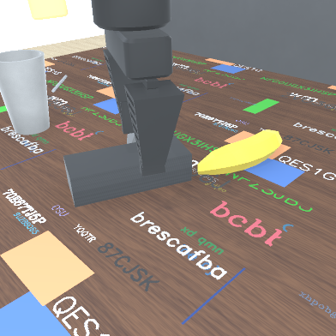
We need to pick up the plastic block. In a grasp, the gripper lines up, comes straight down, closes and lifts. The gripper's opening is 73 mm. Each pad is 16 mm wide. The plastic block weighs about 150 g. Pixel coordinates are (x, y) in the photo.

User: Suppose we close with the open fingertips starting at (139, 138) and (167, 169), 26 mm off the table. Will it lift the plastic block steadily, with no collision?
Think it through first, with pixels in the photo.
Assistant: Way in: clear.
The fingers overlap it by 4 mm from their tips.
Width at the pads: 47 mm
Once gripped, the pads press on it head-on.
Weight: about 150 g
Center of mass: (128, 168), 26 mm horizontally from the middle of where it's gripped
The pads can hold that.
Answer: Yes.
